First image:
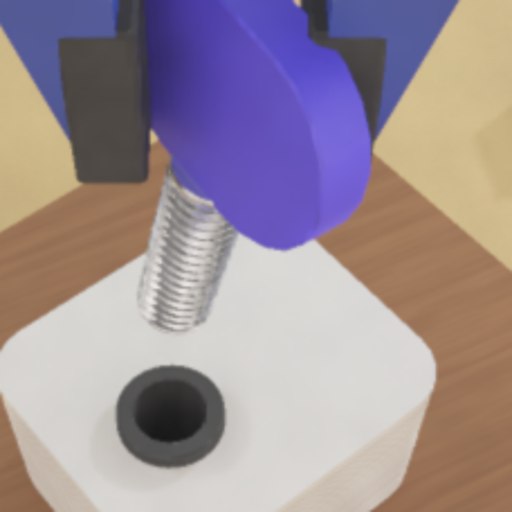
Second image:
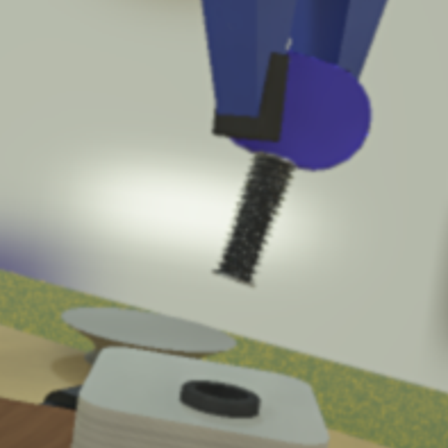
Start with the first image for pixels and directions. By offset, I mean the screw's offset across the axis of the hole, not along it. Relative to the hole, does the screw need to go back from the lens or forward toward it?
Forward toward the lens, 2.2 mm.
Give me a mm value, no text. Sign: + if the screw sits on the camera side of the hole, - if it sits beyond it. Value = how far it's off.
-2.2
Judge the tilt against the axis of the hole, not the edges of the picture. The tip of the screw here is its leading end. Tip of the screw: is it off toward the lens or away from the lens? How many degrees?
Away from the lens, 5°
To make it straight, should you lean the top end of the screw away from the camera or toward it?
away
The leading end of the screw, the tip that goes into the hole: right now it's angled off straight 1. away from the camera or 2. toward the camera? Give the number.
1
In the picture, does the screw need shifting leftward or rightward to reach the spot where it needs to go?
It needs shifting leftward.
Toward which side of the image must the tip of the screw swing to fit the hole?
Right
